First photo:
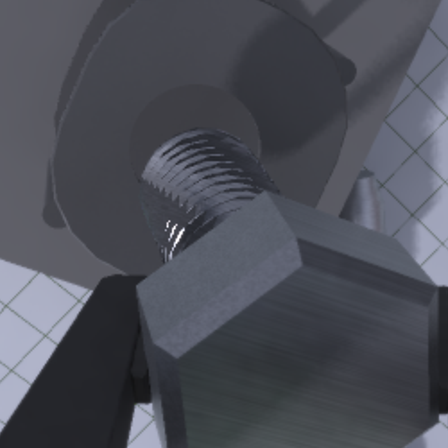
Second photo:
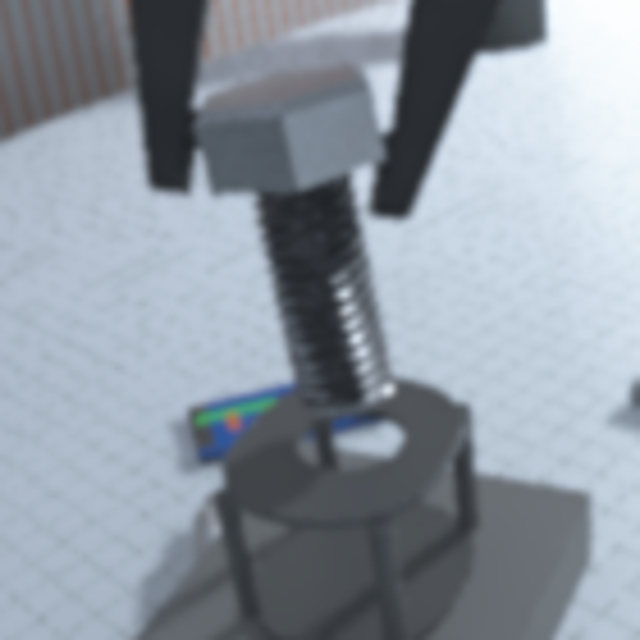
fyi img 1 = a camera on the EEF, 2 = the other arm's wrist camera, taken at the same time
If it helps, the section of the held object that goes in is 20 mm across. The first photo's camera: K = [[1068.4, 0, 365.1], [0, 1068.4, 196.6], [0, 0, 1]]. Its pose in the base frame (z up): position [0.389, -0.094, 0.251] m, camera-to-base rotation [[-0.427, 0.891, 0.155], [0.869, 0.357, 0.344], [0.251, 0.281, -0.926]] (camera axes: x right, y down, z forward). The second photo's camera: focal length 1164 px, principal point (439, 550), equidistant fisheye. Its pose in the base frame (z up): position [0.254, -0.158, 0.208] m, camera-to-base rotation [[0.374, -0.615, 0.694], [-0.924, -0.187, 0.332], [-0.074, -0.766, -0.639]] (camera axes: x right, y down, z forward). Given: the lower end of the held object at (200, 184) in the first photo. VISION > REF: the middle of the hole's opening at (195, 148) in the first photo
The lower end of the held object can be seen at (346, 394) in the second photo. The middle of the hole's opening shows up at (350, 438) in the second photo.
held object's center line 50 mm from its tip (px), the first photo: (280, 336)
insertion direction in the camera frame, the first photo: [-0.25, -0.28, 0.93]
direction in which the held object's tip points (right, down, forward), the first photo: [-0.32, -0.37, 0.87]
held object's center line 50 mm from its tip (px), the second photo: (294, 154)
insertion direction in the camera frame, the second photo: [0.07, 0.77, 0.64]
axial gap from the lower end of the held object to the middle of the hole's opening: 7.9 mm
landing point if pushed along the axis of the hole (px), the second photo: (351, 427)
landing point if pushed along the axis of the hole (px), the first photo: (195, 171)

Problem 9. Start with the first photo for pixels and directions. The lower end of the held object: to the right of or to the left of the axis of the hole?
left

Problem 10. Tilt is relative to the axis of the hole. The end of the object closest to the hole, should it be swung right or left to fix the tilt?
It should be swung right.

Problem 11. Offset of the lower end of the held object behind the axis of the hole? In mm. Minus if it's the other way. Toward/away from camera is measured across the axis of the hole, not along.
3.6

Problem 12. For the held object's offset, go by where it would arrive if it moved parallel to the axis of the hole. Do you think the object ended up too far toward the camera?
No

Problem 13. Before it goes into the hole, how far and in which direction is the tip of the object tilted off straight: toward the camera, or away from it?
7° toward the camera
